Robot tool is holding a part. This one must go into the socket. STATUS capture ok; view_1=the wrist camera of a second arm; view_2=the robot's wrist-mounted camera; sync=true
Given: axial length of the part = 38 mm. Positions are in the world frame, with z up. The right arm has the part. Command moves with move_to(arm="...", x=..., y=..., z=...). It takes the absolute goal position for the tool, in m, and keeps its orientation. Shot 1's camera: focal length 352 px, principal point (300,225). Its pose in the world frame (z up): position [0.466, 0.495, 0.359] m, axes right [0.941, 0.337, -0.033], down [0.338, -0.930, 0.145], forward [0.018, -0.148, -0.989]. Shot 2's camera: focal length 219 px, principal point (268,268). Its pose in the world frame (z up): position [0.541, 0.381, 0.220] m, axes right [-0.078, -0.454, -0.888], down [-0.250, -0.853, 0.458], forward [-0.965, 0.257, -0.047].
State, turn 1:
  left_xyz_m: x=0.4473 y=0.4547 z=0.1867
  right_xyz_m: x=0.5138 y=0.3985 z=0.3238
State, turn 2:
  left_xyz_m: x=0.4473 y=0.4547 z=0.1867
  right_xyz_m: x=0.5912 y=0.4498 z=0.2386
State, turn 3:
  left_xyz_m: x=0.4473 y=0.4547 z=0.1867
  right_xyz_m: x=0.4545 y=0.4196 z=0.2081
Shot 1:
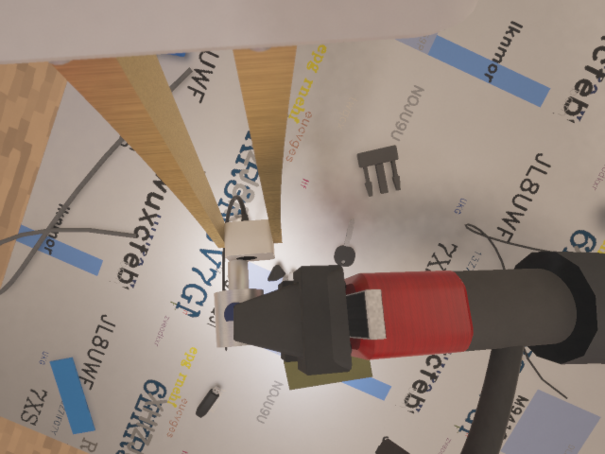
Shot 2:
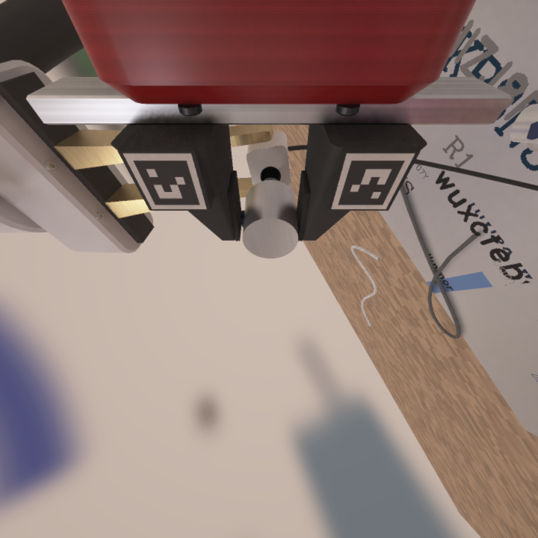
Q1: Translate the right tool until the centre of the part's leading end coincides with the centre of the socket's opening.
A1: move_to(arm="right", x=0.4579, y=0.4222, z=0.2067)

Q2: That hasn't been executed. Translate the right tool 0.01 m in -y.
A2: move_to(arm="right", x=0.4545, y=0.4096, z=0.2081)
